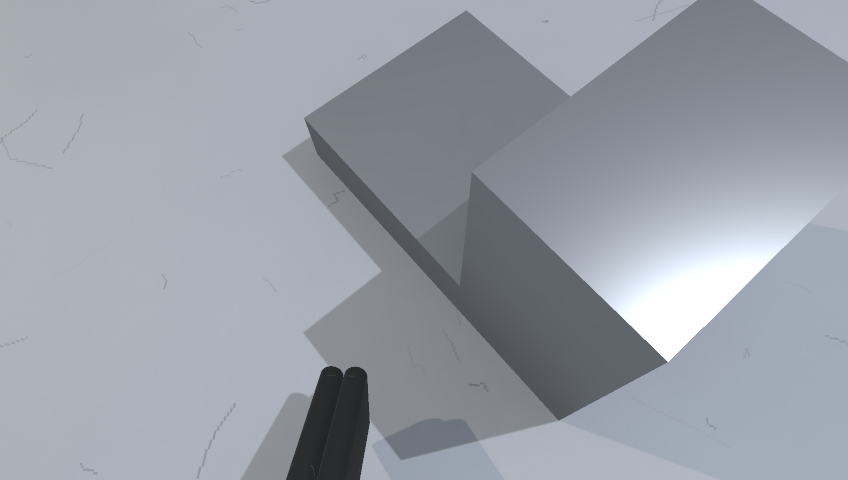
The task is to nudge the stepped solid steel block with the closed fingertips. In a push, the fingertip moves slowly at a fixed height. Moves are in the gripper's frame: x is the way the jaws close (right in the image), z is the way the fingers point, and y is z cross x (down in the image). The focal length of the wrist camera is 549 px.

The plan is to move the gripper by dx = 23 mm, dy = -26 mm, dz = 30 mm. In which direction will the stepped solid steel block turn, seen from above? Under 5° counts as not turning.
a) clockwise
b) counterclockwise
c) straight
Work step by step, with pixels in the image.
The push goes from [346, 398] to [462, 217].
In the image, it goes mostly up.
The center of mass is at [565, 203]. Projected to the push's height, it's at [555, 226].
The push's line passes left of the center of mass.
Pushing up, left of the center of mass, turns it clockwise.
Answer: a

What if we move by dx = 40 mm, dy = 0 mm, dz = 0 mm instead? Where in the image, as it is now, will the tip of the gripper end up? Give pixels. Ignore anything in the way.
[548, 403]
